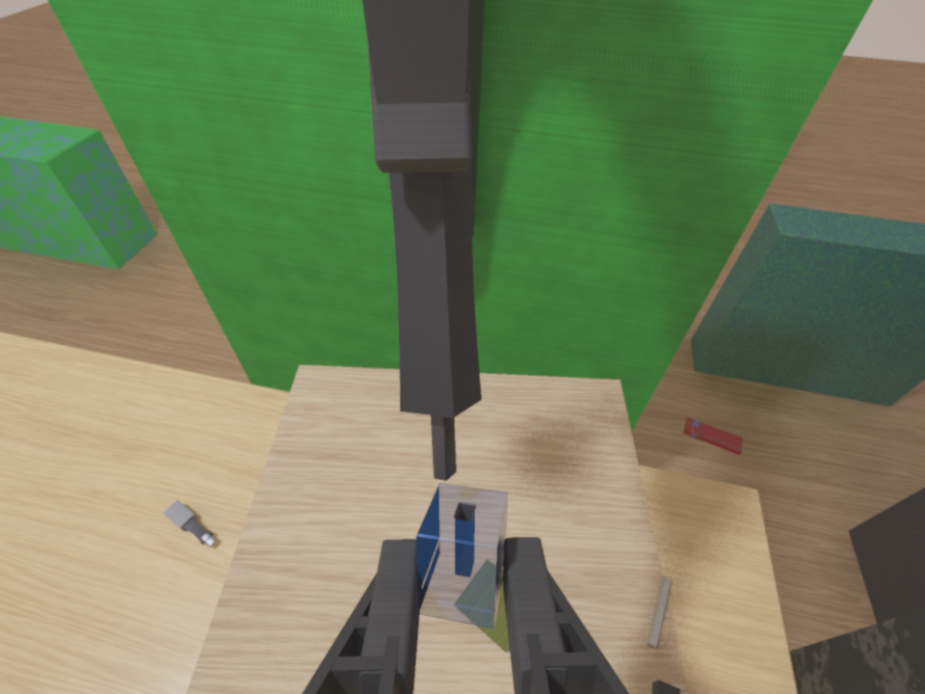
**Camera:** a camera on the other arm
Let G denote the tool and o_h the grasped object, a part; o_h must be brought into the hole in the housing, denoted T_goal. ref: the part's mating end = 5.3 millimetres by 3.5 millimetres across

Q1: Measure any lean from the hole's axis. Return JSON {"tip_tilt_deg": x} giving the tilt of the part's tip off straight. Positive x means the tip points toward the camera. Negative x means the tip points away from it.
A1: {"tip_tilt_deg": 10}
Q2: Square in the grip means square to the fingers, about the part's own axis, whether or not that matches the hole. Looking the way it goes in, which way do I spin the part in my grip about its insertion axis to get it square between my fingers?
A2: Counterclockwise
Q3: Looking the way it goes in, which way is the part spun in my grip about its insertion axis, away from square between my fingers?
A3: Clockwise
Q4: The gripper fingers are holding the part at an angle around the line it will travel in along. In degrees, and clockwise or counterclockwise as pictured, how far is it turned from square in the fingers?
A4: 29 degrees, clockwise
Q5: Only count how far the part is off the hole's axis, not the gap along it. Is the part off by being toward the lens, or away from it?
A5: Away from the lens, 1 mm.
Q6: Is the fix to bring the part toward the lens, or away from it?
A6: Toward the lens, 1 mm.
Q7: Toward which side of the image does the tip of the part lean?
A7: Right
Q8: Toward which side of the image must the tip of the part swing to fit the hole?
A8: Left
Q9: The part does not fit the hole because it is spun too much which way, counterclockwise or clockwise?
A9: clockwise
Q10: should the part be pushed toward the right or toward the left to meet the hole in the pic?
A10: toward the right
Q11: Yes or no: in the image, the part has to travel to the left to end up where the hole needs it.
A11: No
